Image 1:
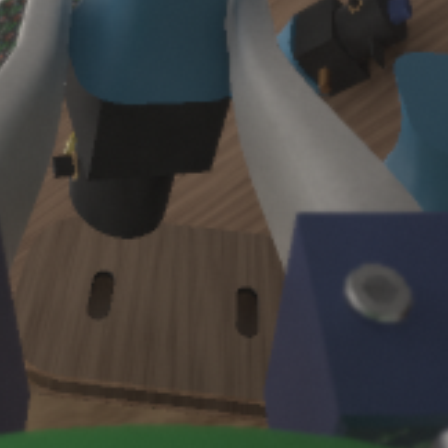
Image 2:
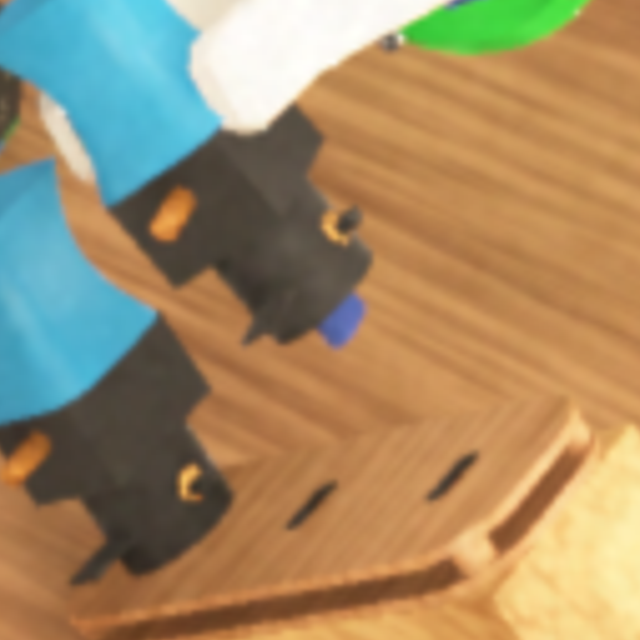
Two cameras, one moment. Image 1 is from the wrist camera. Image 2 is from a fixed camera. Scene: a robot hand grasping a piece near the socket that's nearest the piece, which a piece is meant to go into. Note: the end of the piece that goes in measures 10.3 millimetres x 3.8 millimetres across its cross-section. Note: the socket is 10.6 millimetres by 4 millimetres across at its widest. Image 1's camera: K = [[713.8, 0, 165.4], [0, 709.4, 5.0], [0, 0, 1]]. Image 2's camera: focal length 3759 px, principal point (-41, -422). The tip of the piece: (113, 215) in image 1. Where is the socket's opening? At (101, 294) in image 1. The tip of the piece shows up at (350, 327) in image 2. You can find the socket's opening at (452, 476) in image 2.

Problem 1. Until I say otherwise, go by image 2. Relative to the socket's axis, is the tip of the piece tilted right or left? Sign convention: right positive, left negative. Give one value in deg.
7
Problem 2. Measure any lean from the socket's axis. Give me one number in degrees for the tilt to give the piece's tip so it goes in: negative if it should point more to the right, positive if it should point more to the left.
+7°
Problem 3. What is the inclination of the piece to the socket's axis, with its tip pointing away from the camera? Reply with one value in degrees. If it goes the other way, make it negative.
-3
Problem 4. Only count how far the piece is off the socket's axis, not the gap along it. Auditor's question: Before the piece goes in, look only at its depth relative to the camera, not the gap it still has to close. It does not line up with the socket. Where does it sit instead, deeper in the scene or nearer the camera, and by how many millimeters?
Deeper in the scene, 2.1 mm
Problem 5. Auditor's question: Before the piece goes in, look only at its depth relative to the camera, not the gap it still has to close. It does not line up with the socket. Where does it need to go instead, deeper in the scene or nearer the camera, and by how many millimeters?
Nearer the camera, 2.1 mm
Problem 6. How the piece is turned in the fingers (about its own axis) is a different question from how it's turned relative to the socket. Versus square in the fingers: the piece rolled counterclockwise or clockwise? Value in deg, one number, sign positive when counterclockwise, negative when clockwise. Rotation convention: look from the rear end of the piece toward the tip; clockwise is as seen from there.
16
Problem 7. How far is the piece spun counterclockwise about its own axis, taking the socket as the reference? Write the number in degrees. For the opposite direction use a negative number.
22
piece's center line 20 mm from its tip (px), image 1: (131, 125)
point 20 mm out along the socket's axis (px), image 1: (102, 223)
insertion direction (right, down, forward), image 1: [-0.06, 0.85, 0.53]
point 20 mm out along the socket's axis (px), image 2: (370, 351)
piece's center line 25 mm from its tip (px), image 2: (226, 184)
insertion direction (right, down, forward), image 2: [0.55, 0.83, 0.07]
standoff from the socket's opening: 2.35 cm
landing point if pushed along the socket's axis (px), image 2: (446, 473)
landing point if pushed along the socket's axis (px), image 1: (110, 300)
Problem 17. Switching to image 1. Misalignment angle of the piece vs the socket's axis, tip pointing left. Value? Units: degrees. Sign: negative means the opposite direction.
7
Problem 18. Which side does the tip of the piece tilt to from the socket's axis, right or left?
left
